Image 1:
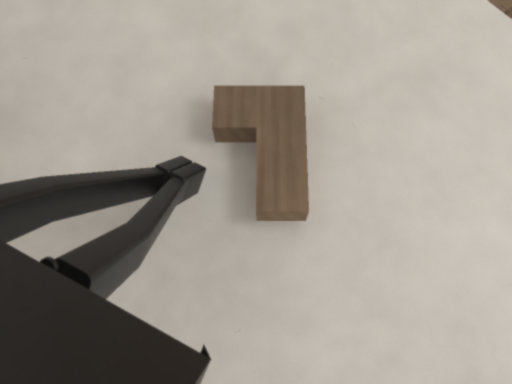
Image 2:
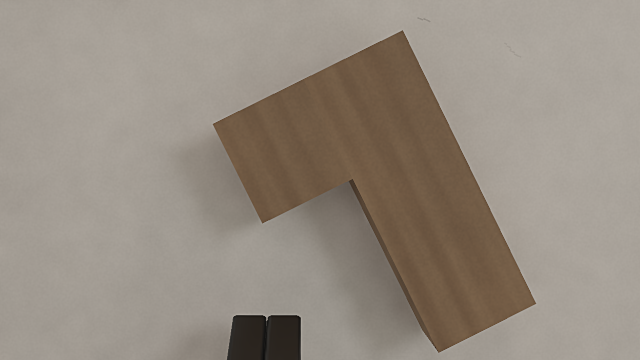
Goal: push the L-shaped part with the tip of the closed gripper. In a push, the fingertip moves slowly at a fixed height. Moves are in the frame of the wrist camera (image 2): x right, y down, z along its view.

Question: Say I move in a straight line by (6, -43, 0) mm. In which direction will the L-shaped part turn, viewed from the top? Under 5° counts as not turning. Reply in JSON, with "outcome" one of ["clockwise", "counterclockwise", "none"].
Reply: {"outcome": "clockwise"}
